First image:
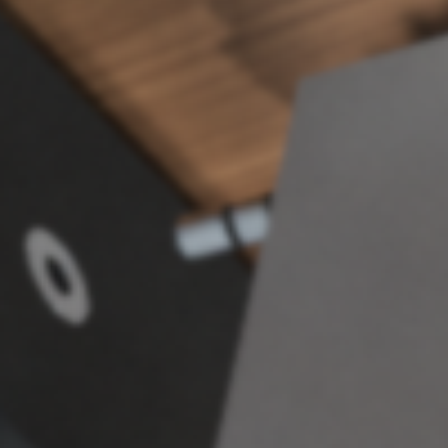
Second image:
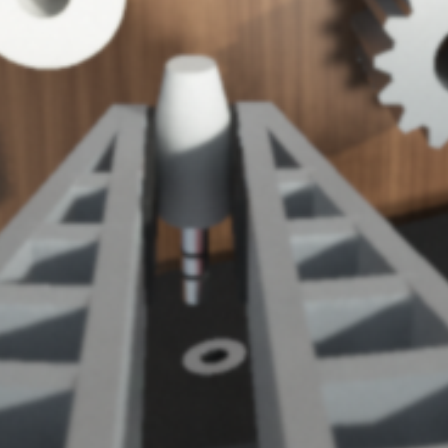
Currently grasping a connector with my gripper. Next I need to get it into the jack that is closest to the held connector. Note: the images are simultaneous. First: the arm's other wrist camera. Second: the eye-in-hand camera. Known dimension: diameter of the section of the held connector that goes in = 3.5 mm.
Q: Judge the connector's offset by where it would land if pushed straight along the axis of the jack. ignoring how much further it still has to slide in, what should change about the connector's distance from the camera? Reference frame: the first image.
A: make it farther
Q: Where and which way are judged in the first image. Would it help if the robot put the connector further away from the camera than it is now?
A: Yes
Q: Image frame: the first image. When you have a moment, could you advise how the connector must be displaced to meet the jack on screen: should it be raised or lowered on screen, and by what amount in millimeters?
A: Raised, 2.2 mm
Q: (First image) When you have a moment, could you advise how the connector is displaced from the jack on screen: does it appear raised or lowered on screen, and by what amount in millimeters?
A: Lowered, 2.2 mm
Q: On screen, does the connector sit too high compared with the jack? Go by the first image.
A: No
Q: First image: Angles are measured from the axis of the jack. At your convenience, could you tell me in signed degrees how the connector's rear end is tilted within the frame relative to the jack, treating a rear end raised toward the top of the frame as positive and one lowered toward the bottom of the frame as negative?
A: -11°
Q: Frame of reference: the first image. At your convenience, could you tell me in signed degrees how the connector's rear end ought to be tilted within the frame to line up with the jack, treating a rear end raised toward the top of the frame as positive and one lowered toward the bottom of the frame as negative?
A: +11°
